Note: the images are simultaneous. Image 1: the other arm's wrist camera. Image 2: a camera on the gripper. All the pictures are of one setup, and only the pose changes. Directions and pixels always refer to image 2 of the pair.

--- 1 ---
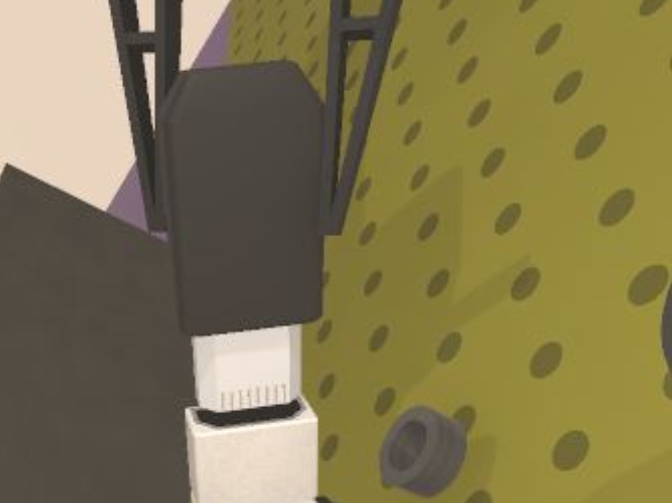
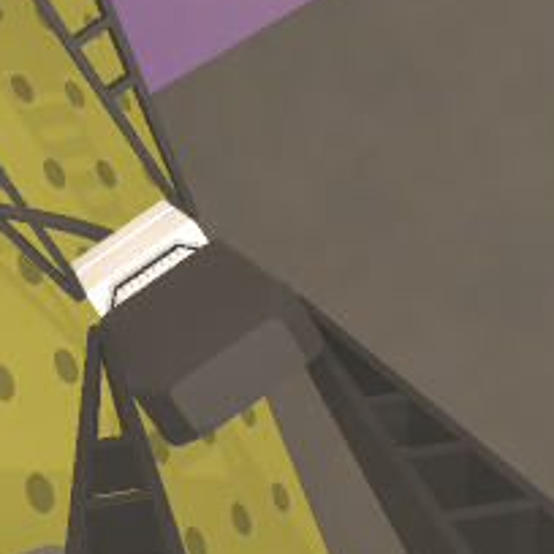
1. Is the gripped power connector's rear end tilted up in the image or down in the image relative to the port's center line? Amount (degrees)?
0°
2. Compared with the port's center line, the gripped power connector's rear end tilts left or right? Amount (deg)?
0°
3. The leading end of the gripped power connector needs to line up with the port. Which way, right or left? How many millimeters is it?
0.1 mm right

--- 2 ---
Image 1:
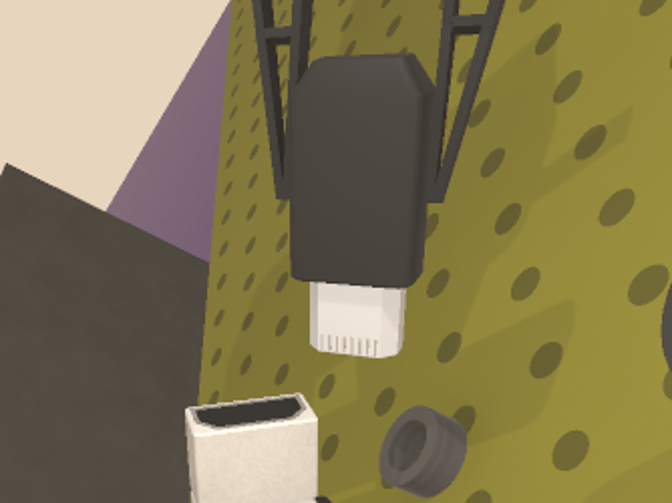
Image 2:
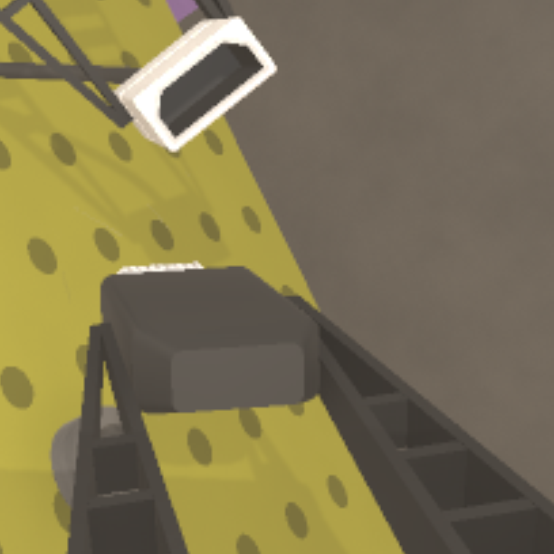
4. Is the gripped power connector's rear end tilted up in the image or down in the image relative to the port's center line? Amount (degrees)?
0°
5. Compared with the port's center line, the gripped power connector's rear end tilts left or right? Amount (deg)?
0°
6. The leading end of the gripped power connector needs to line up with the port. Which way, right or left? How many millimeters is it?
7.3 mm right

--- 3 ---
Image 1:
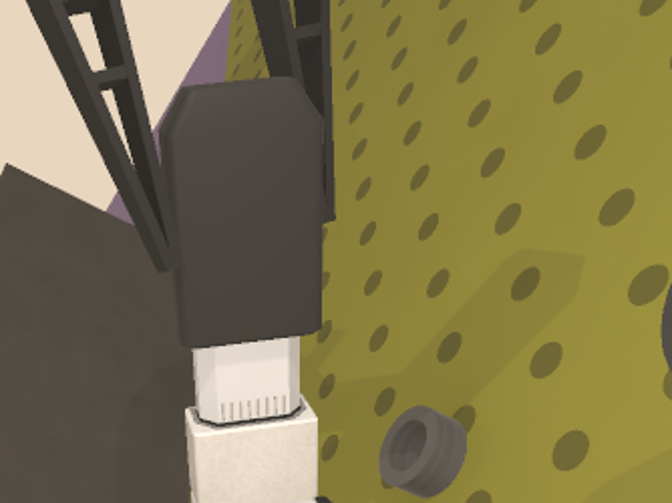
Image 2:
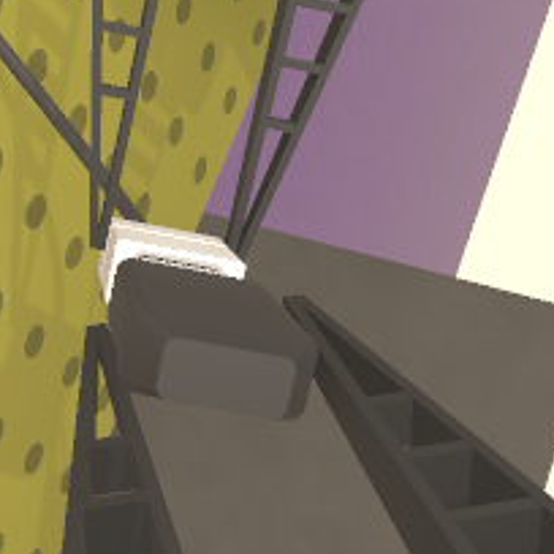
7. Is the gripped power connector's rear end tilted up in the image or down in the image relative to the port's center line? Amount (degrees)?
1° down
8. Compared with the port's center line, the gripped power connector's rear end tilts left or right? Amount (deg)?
0°
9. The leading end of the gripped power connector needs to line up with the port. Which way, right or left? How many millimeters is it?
0.0 mm

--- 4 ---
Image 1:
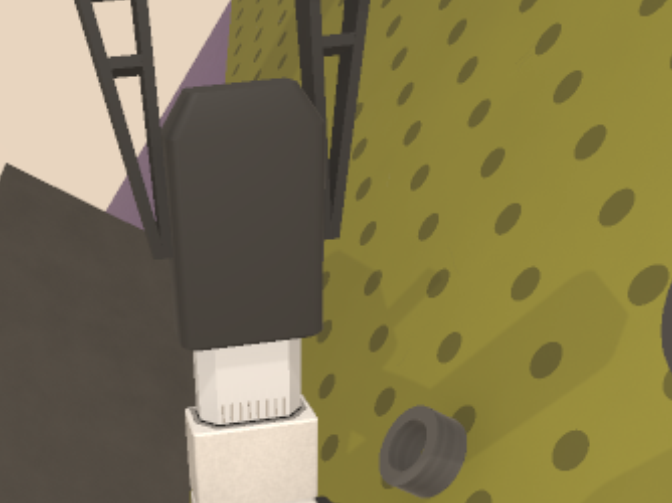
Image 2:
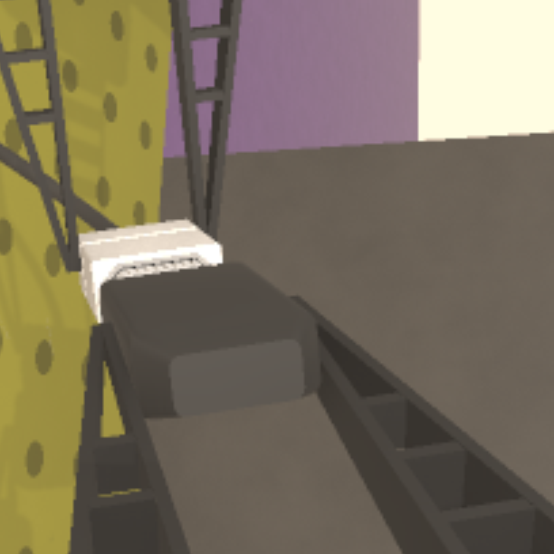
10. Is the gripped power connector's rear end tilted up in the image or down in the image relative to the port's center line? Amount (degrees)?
0°
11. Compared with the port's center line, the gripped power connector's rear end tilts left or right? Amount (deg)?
0°
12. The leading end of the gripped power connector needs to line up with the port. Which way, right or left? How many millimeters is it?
0.0 mm
